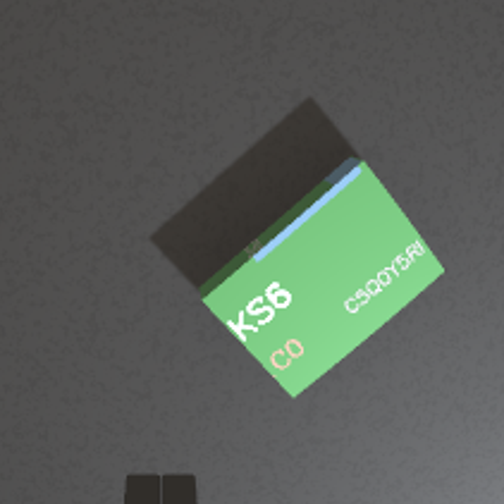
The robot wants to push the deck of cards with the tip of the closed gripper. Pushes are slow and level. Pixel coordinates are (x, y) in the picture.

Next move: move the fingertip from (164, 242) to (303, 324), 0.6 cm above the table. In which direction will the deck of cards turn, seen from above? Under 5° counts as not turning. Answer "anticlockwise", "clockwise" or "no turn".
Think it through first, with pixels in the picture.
In the picture, it goes mostly right.
The center of mass is at (323, 279).
The push's line passes below the center of mass.
Pushing right, below the center of mass, turns it counterclockwise.
Answer: anticlockwise
